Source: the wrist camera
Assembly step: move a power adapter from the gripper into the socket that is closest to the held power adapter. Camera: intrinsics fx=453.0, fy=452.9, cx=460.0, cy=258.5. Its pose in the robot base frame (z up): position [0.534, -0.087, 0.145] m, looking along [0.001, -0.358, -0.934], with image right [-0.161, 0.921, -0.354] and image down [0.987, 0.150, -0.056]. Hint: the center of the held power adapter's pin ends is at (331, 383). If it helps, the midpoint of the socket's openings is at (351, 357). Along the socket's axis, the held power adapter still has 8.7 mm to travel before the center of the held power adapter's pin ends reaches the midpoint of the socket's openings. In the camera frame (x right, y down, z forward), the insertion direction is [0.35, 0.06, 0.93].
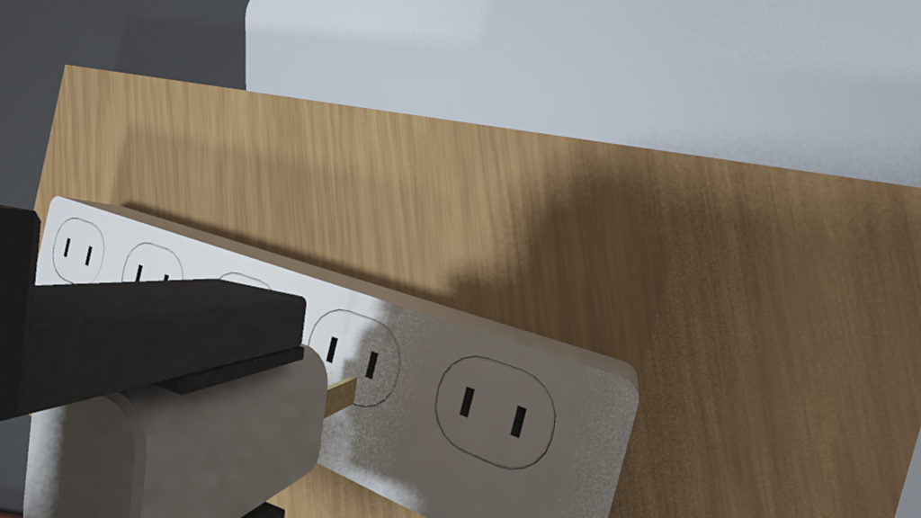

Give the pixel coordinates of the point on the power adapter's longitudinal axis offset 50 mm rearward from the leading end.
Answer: (107, 473)

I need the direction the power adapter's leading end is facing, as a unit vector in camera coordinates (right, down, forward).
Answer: [0.36, 0.01, 0.93]

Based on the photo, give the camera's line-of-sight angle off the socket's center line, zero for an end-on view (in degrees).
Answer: 35°

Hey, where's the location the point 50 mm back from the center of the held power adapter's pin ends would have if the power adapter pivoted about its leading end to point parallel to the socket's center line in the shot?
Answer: (108, 455)

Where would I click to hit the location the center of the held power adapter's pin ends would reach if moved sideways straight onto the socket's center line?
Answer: (330, 362)

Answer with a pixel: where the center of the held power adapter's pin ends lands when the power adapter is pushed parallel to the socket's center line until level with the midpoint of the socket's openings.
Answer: (352, 376)

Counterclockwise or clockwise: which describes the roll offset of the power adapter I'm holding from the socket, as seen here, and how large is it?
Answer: Counterclockwise, 6°.

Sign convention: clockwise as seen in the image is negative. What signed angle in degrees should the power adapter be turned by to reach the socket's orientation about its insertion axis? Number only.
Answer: -6

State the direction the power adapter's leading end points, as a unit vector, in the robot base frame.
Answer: [-0.05, -0.01, -1.00]

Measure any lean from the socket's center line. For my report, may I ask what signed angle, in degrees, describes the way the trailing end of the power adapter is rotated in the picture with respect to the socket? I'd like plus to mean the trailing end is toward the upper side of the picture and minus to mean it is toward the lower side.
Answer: -3°

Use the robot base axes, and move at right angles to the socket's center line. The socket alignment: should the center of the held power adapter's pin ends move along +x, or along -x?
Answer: -x

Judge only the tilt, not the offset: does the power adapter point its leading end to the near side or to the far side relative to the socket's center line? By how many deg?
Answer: near side, 1°

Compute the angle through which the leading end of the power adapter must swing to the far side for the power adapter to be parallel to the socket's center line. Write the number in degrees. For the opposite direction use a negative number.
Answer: 1

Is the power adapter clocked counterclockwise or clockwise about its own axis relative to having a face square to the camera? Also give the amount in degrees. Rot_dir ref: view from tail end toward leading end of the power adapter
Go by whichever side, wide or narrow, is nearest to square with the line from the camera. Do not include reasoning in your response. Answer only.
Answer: clockwise, 31°
